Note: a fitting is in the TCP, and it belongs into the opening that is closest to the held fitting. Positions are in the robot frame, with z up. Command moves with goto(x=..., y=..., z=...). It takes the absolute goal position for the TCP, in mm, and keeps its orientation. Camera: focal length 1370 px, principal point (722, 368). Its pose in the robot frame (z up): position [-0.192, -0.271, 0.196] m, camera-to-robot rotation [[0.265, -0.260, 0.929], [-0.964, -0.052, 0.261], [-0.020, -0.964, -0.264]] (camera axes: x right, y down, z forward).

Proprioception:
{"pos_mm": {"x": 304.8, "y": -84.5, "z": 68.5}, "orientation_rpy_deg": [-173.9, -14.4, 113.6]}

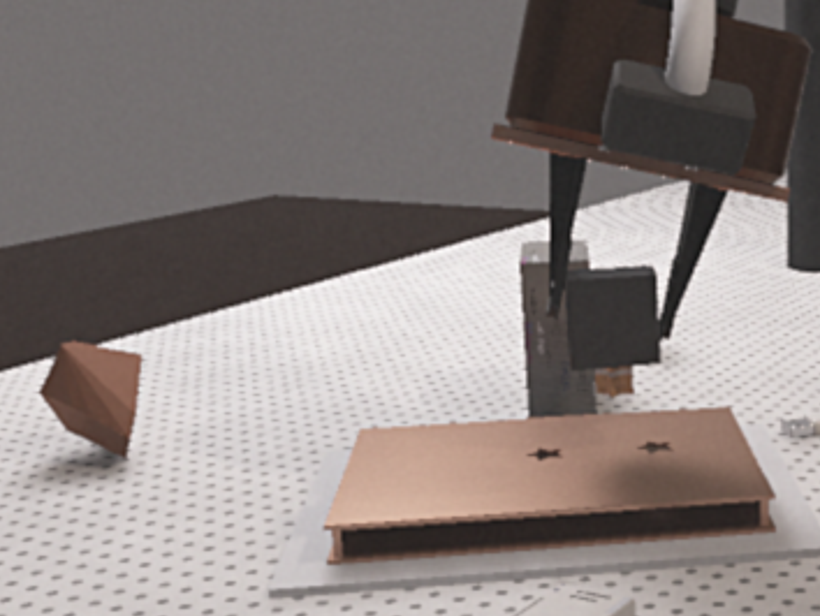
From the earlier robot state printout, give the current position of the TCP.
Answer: {"x": 304.8, "y": -84.5, "z": 68.5}
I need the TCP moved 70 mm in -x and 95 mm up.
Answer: goto(x=234.8, y=-84.5, z=163.5)
